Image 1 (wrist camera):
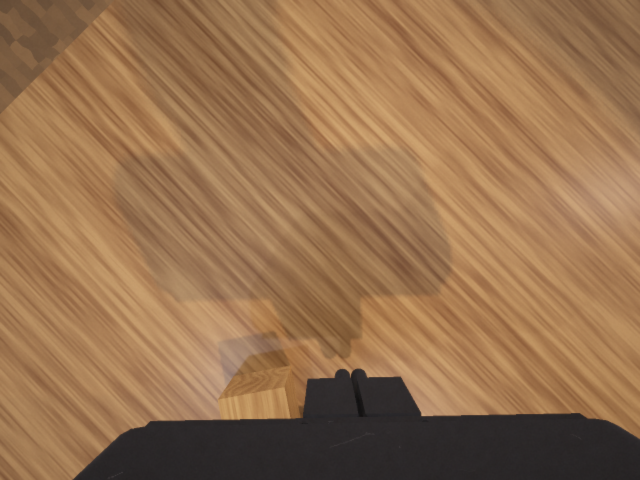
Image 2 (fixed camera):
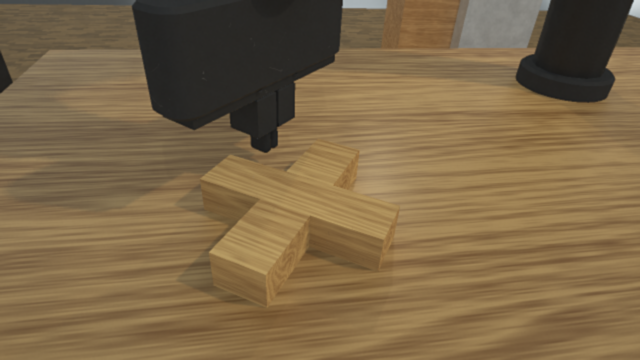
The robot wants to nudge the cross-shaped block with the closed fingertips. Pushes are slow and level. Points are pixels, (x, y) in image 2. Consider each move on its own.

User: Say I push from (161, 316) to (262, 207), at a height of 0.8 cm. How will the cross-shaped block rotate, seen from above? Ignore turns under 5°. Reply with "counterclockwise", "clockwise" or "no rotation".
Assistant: clockwise

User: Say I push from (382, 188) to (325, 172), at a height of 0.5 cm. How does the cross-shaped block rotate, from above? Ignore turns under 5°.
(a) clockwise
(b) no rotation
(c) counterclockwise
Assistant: c

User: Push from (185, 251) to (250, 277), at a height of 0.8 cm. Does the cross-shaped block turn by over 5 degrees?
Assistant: Yes.

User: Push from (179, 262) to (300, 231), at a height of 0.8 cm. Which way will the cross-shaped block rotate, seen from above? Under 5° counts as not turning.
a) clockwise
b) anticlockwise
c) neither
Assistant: b

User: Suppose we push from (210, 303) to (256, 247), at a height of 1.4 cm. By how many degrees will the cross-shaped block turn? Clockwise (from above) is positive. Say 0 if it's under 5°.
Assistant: 0

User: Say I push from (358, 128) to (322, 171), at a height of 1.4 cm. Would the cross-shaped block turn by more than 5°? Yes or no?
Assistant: No
